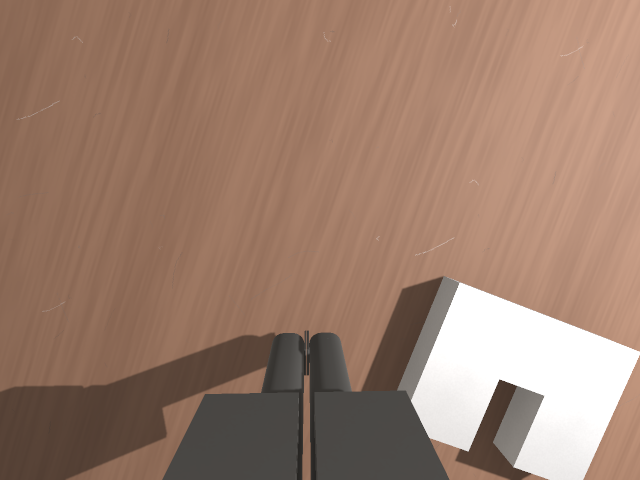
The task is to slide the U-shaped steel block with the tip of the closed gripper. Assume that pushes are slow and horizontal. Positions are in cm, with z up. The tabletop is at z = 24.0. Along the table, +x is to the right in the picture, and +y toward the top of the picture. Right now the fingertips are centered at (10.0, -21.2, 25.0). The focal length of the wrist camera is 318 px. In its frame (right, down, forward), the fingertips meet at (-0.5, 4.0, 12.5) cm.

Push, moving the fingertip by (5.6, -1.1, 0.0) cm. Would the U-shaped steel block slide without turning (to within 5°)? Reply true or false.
true

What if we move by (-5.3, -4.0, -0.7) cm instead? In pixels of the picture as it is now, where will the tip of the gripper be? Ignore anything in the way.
(179, 431)
